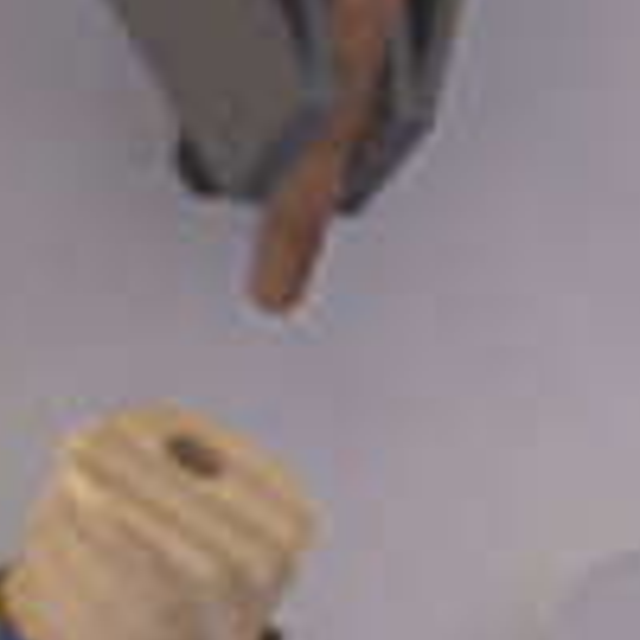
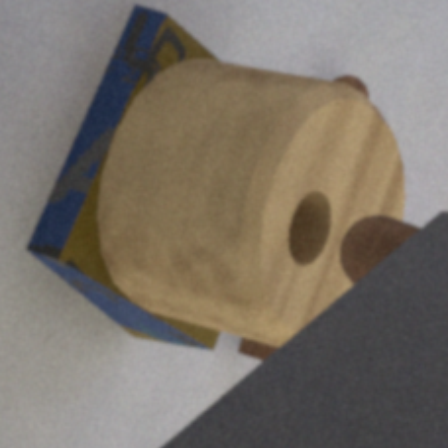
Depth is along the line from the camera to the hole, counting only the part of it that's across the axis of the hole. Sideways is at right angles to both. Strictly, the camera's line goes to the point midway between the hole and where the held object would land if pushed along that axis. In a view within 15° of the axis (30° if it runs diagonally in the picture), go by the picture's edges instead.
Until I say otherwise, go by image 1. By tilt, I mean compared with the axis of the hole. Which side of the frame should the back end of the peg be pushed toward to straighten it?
Right

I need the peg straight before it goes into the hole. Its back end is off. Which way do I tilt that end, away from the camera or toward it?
Toward the camera.

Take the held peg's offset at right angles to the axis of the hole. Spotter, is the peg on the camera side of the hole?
No
